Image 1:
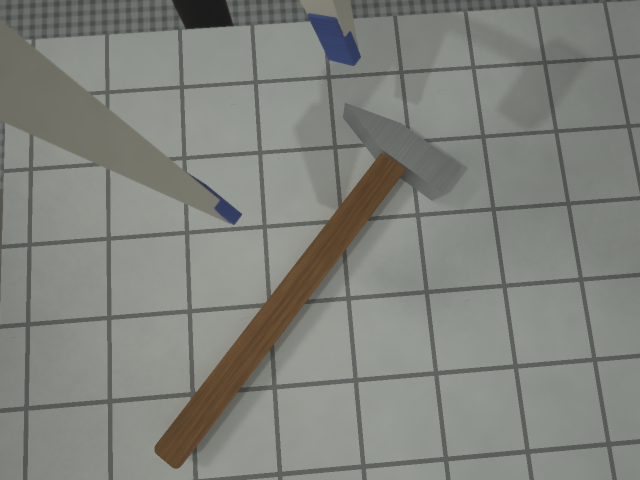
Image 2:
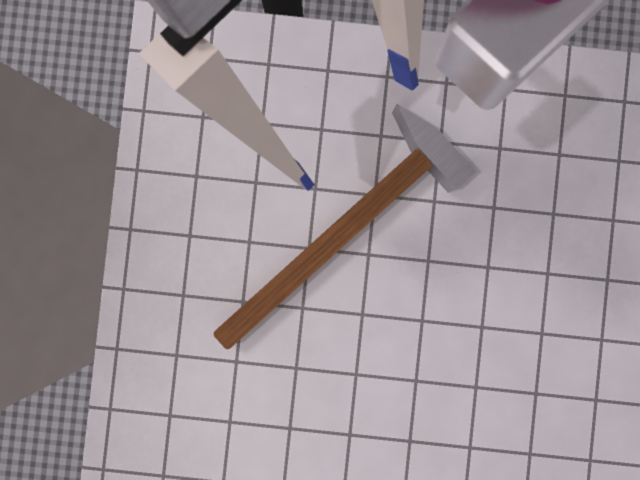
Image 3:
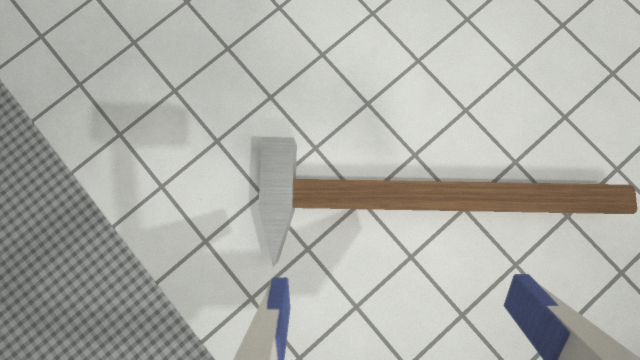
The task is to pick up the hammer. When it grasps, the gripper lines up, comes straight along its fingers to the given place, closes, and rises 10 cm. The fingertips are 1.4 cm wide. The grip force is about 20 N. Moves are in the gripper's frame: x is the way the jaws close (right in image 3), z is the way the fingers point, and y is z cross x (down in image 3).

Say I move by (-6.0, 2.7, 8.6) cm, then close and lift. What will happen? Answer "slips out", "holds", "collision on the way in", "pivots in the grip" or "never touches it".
holds

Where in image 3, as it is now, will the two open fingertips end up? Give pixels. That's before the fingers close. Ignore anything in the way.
(220, 231) and (342, 229)

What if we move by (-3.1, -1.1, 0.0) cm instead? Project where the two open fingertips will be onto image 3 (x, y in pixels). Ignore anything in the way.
(209, 272) and (435, 269)
